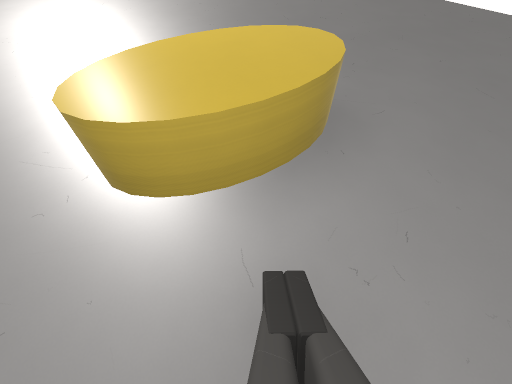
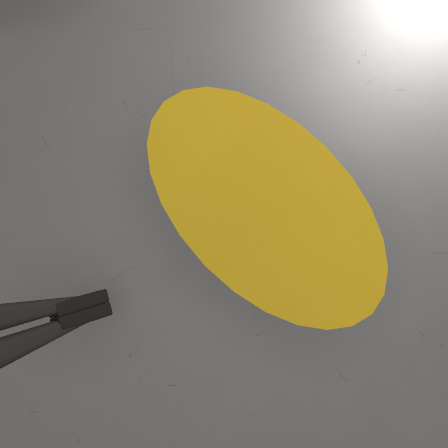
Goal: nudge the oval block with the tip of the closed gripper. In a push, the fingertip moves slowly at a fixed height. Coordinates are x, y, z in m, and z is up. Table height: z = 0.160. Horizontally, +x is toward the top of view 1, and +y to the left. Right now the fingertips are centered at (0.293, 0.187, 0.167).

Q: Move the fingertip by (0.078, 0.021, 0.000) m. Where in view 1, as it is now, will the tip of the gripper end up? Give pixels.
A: (236, 145)

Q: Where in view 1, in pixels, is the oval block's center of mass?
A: (223, 101)

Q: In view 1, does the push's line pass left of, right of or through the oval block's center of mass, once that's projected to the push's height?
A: Through it

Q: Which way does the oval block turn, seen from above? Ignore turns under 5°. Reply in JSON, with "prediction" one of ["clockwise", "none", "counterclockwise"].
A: {"prediction": "none"}

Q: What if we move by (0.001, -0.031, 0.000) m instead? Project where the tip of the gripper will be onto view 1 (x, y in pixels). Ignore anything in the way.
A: (371, 288)

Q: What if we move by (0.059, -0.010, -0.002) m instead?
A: (293, 172)

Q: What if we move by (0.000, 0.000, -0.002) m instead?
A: (282, 292)

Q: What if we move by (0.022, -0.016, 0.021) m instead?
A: (331, 203)
